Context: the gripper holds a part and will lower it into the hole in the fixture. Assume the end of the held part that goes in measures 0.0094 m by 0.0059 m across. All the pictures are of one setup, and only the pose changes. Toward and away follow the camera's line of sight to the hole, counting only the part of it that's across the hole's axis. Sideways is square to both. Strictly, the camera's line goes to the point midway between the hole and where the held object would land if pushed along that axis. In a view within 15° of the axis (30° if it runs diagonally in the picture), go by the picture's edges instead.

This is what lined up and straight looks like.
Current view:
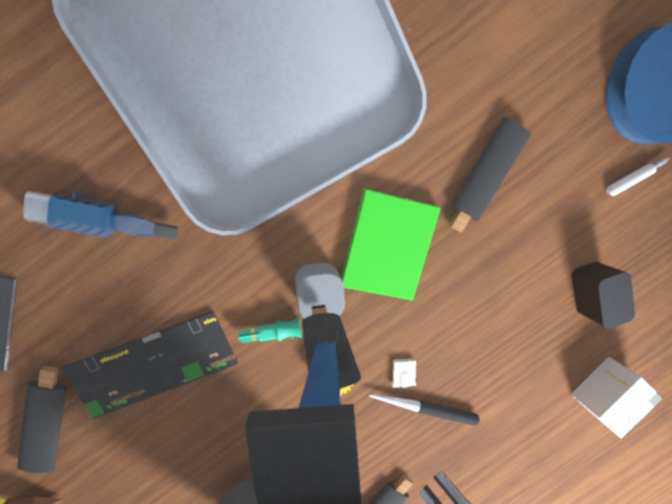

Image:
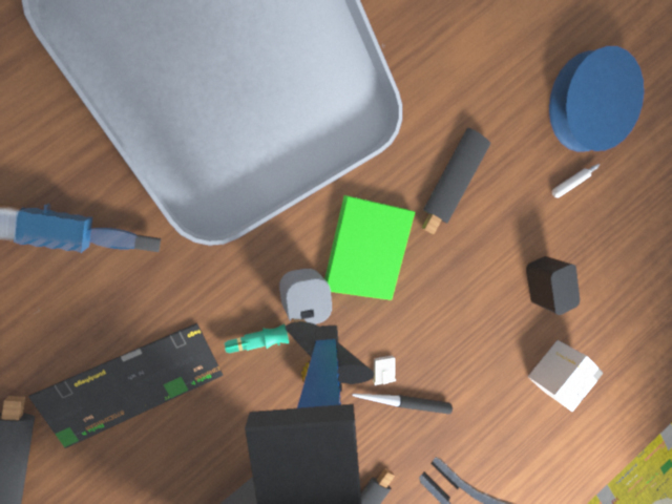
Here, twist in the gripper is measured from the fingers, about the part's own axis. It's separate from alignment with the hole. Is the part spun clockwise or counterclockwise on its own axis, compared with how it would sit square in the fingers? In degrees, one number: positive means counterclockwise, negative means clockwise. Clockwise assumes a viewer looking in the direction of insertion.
-19
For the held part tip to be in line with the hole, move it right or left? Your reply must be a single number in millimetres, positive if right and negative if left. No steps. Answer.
8.8
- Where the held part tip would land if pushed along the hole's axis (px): (293, 316)
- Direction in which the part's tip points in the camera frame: [-0.40, -0.14, 0.90]
